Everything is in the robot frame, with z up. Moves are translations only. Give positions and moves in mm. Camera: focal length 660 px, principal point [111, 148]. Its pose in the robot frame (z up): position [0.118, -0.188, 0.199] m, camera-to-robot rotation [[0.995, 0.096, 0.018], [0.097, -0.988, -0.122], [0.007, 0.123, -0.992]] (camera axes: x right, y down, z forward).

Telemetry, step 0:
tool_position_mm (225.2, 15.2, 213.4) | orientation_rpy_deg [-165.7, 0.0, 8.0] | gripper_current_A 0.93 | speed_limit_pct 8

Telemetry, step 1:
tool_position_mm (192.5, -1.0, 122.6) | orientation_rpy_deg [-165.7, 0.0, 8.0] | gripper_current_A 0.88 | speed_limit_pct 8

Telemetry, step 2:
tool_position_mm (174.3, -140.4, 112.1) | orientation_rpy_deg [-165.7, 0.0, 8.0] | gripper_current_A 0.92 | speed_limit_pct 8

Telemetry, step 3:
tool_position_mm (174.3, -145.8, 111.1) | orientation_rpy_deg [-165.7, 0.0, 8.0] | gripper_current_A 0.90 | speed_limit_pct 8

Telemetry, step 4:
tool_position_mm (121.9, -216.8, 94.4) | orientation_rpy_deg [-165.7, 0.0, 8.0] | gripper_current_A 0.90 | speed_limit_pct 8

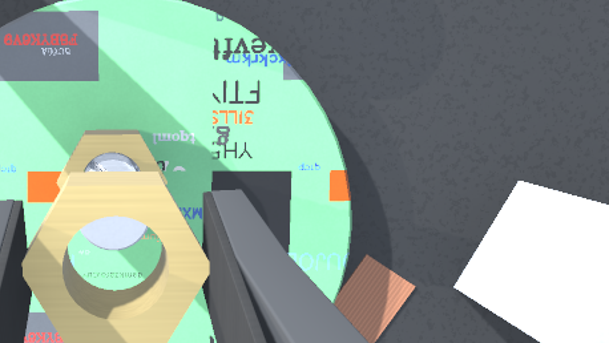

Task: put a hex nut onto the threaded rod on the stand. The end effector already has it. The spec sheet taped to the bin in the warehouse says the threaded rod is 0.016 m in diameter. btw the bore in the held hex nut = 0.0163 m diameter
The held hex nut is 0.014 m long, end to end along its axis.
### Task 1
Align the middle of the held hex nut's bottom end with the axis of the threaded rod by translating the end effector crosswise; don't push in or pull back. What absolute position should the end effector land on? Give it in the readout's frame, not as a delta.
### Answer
(121.9, -216.8, 94.4)
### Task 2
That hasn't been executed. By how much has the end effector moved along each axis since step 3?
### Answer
(-52.4, -71.0, -16.7)
